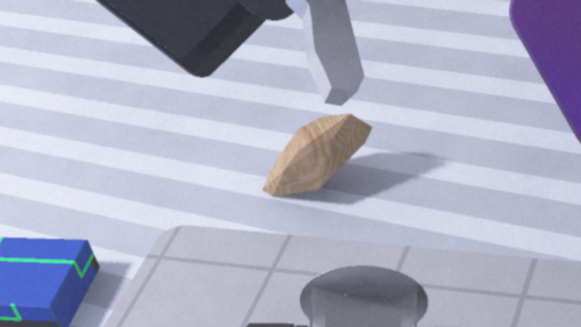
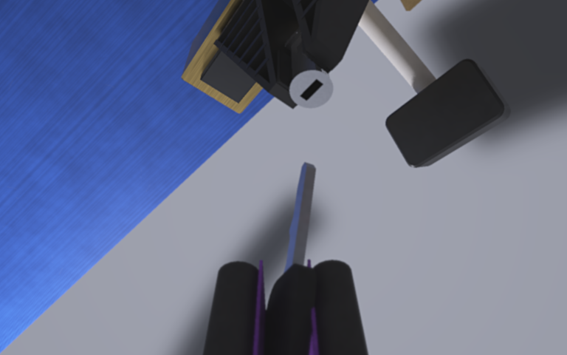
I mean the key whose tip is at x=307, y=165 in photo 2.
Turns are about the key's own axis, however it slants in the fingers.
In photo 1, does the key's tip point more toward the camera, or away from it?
Toward
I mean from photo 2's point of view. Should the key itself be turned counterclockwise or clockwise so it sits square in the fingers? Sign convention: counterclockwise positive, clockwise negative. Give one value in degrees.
17.4
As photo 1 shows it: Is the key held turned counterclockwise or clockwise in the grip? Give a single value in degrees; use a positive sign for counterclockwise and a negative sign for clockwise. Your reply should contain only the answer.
17.4
